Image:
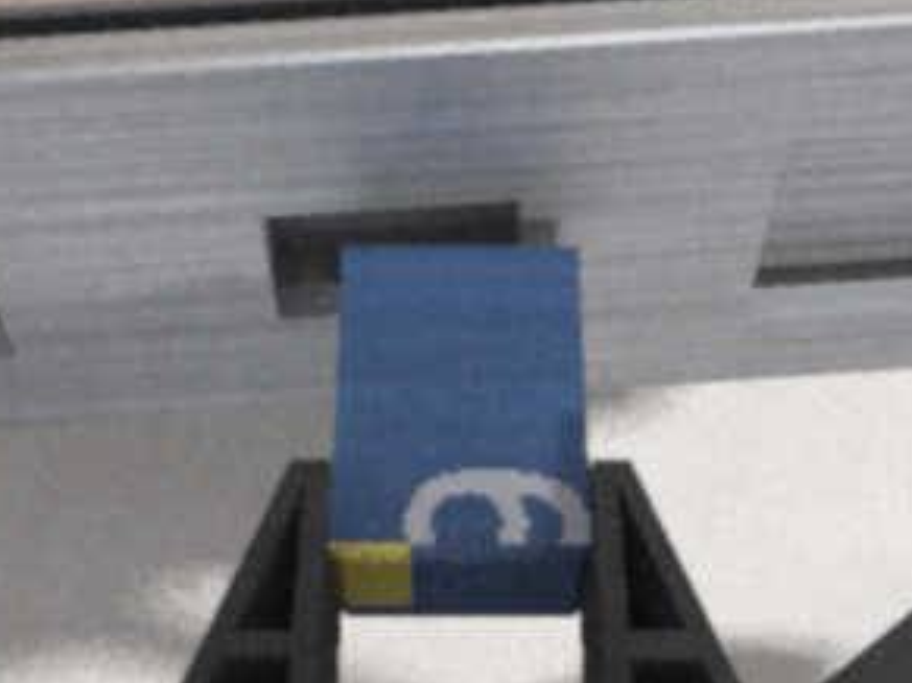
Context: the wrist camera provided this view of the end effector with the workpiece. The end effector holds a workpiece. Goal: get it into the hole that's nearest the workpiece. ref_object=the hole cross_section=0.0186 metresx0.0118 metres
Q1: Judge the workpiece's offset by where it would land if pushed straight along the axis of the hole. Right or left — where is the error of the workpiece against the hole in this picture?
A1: Right
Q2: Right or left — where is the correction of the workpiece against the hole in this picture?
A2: Left
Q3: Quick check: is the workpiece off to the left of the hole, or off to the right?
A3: It's off to the right.
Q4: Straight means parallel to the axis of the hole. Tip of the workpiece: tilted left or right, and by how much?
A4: Right by 3.7°
